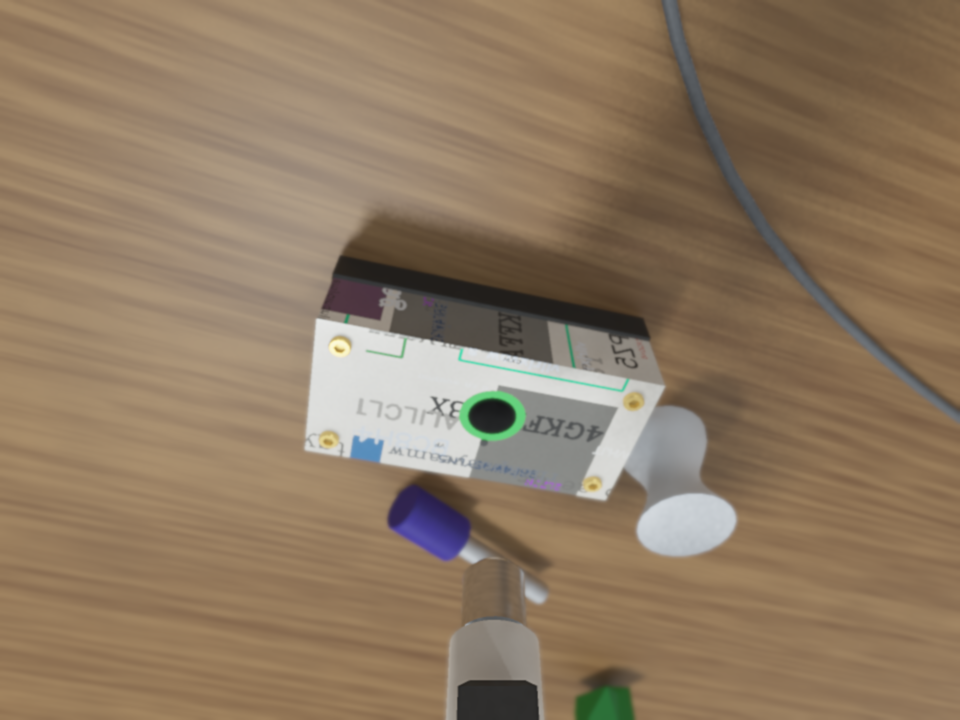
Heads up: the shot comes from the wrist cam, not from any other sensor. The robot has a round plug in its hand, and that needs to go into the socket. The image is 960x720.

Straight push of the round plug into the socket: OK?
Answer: Yes. It's lined up and straight, so slide it straight in.
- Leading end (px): [493, 570]
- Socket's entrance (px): [492, 416]
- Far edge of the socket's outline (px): [492, 434]
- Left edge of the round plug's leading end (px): [471, 570]
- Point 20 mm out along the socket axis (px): [492, 480]
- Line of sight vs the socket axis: 41.7 degrees
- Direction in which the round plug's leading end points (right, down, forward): [0.01, -0.60, 0.80]
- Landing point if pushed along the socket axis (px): [491, 416]
